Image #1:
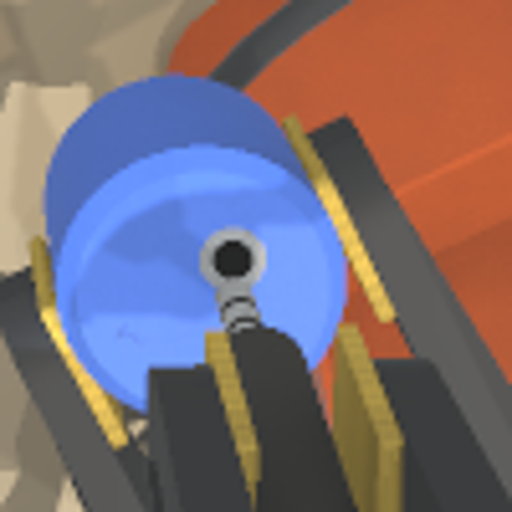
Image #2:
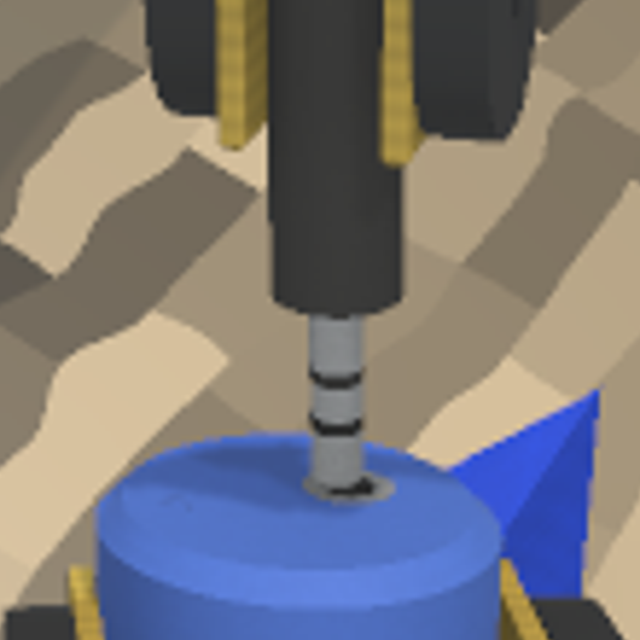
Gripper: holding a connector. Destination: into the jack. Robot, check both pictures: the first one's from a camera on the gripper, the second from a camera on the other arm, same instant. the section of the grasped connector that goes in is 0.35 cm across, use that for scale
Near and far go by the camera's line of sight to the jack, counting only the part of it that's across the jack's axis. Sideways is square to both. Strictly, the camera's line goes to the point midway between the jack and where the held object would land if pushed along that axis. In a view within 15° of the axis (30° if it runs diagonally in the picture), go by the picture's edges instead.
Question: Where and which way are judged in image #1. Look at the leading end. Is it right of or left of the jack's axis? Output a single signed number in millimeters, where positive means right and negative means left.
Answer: -1.0
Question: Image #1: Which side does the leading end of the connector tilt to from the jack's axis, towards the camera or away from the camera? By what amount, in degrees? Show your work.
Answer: If it were straight, the connector would be seen about 23° from end-on
It's seen about 29° from end-on
Its rear end leans 29 - 23 = 6° away from the camera, so its leading end points towards the camera
=> 6° towards
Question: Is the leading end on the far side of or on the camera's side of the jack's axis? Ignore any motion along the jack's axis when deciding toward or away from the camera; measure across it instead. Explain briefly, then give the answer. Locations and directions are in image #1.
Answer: Image #1: leading end at [233, 291], jack at [232, 259]
Image #2: leading end at [336, 480], jack at [348, 486]
Let g be the gap along the axis, d the offset away from image #1's camera, and s the offset to the right in image #1
s ≈ -1.0 mm
In image #1 it looks 2.7 mm out along the axis: 0.38 g + 0.92 d + 0.01 s = 2.7
In image #2 it looks 0.3 mm out along the axis: 0.93 g - 0.37 d + 0.03 s = 0.3
Solving: g = 1.3 mm, d = 2.4 mm
=> Far side
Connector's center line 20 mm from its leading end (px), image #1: [267, 408]
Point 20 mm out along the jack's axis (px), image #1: [266, 347]
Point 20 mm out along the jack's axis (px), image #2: [356, 206]
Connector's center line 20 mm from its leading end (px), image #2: [336, 206]
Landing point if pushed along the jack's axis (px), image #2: [336, 499]
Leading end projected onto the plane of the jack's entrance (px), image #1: [231, 286]
